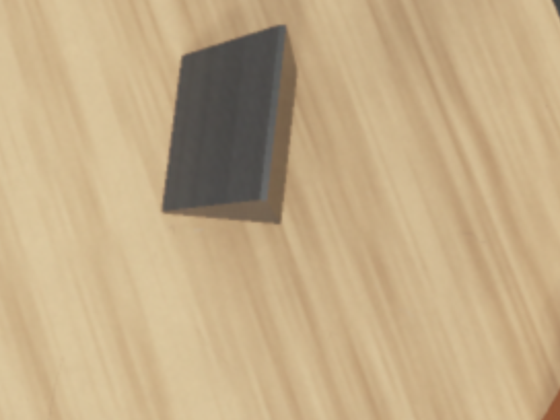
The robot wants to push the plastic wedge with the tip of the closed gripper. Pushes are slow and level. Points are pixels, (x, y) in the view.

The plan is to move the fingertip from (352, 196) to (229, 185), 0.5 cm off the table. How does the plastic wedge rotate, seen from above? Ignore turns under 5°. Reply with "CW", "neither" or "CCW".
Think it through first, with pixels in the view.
In the view, it goes mostly left.
The center of mass is at (241, 131). Projected to the push's height, it's at (244, 137).
The push's line passes below the center of mass.
Pushing left, below the center of mass, turns it clockwise.
Answer: CW
